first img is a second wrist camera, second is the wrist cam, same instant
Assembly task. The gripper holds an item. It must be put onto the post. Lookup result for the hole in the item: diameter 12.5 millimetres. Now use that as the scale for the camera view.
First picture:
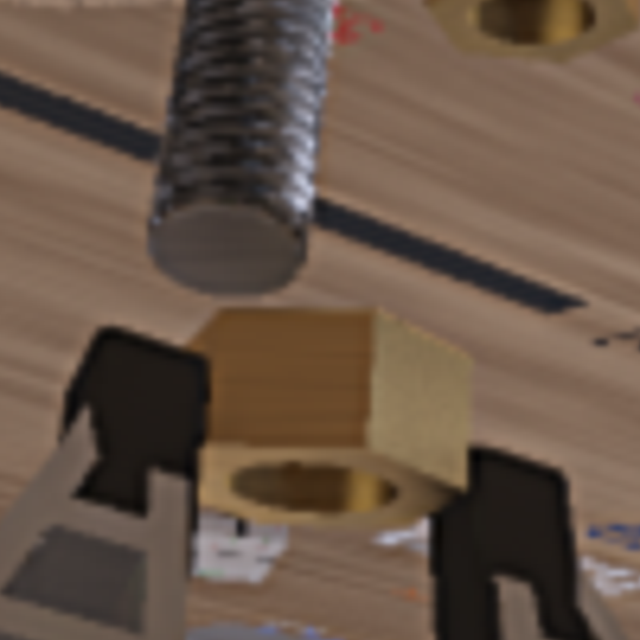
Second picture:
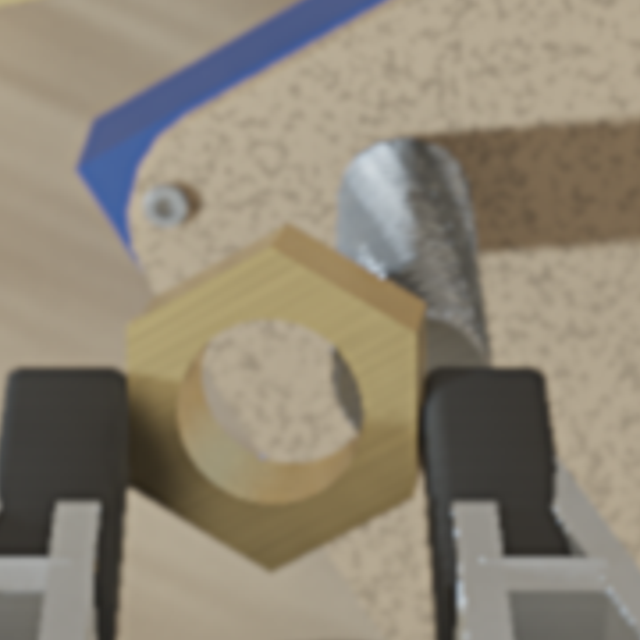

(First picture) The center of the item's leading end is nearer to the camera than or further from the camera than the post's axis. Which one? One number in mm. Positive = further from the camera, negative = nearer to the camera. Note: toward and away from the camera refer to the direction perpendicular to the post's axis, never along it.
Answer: 4.9
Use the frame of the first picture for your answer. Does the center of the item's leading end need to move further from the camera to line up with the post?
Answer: no
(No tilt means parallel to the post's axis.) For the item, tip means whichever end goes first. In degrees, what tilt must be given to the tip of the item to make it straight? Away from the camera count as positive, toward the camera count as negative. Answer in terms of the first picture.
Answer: +12°
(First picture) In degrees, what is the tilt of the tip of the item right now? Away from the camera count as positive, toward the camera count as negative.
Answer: -12°
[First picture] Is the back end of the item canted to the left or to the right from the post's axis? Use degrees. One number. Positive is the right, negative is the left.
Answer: 2
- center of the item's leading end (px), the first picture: (320, 353)
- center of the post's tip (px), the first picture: (225, 256)
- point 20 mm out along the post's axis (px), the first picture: (192, 500)
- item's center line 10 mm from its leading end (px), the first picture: (311, 486)
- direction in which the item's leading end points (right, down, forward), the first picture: [0.07, -0.91, 0.41]
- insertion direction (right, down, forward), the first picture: [0.08, -0.80, 0.60]
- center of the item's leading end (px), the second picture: (289, 376)
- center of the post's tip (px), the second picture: (412, 384)
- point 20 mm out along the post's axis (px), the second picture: (419, 515)
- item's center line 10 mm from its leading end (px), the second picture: (270, 411)
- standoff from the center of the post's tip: 4.2 mm
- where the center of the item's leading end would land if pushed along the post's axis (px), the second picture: (291, 352)
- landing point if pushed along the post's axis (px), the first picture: (325, 306)
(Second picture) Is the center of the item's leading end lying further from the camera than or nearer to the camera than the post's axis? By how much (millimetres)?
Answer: nearer, 2.4 mm
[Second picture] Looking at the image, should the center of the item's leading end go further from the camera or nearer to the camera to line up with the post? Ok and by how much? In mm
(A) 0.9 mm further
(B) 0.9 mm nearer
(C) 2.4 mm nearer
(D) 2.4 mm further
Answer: D
